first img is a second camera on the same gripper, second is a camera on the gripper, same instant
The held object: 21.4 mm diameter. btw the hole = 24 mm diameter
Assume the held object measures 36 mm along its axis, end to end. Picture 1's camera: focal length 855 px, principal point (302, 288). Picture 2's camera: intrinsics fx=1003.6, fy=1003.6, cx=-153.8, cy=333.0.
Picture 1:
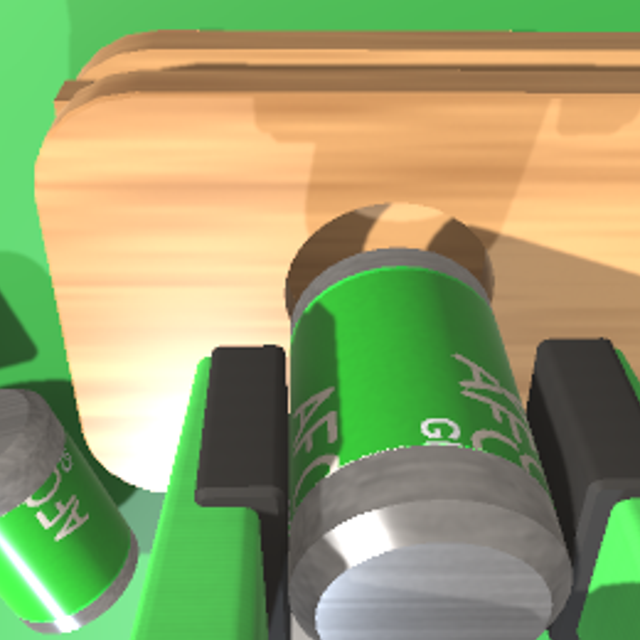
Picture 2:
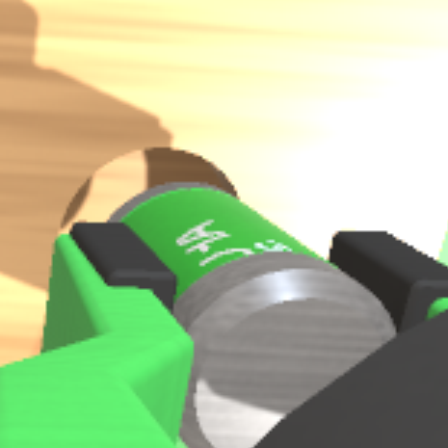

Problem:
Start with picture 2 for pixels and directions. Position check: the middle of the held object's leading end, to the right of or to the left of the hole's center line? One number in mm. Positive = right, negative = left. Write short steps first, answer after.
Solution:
Leading end at (169, 262), hole at (150, 239)
Gap along the axis ≈ 6.2 mm
Pushed straight in, it lands at (154, 247)
Its miss has a component of 4.0 px right
Scale that way ≈ 7.72 px/mm
Offset = 4.0 / 7.72 = 0.5 mm
Answer: 0.5
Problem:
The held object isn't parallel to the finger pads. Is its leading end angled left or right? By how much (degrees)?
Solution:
0 deg
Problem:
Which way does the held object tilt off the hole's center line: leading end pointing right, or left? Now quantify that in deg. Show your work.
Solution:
Leading end at (169, 262)
30 mm back along its center line: (266, 362)
If it were straight, that would be at (266, 362)
The difference has a component of 0.0 px right
At about 10.37 px/mm, that's 0.0 / 10.37 = 0.0 mm
Its tail end leans asin(0.0 / 30) = 0° that way
Answer: 0 deg
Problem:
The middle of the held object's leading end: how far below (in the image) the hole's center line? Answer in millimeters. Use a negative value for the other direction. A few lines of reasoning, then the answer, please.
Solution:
Leading end at (169, 262), hole at (150, 239)
Gap along the axis ≈ 6.2 mm
Pushed straight in, it lands at (154, 247)
Its miss has a component of 7.5 px toward the bottom of the picture
Scale that way ≈ 7.48 px/mm
Offset = 7.5 / 7.48 = 1.0 mm
Answer: 1.0
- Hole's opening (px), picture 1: (389, 293)
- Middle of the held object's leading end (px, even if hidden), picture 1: (389, 320)
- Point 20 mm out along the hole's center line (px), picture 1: (408, 417)
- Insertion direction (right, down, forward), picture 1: [-0.01, -0.59, 0.81]
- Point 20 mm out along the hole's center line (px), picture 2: (204, 293)
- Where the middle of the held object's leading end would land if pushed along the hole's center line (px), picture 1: (384, 287)
